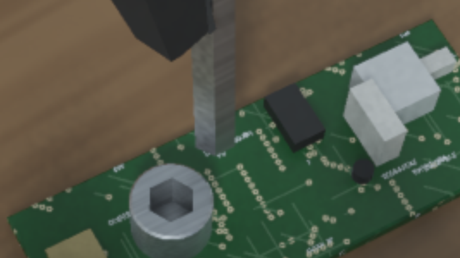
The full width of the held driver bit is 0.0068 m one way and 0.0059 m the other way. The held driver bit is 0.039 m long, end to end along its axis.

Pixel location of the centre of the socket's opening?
(171, 199)
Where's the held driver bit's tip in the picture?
(214, 138)
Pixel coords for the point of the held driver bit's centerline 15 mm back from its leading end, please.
(213, 77)
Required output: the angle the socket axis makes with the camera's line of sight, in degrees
27
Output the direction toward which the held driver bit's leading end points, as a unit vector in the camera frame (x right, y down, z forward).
[0.02, 0.43, 0.90]
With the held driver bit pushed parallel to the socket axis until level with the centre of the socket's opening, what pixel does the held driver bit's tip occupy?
(213, 158)
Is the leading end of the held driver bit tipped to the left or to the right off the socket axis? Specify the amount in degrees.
3° right
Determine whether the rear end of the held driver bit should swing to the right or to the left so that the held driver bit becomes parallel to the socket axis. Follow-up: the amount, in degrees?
3° right
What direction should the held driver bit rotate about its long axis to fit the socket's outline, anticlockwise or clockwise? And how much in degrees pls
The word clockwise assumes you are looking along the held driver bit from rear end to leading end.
3° clockwise
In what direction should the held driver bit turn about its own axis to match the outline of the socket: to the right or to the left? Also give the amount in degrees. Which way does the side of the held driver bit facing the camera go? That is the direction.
3° left
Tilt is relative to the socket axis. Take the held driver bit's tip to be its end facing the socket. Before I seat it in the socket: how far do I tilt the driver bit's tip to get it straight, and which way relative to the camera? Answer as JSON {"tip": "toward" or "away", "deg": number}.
{"tip": "away", "deg": 5}
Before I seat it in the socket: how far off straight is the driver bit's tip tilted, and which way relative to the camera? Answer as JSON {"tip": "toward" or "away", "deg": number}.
{"tip": "toward", "deg": 5}
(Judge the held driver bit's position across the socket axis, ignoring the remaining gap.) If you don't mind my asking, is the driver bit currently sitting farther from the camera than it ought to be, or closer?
farther
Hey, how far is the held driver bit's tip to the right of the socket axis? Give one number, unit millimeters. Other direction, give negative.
6
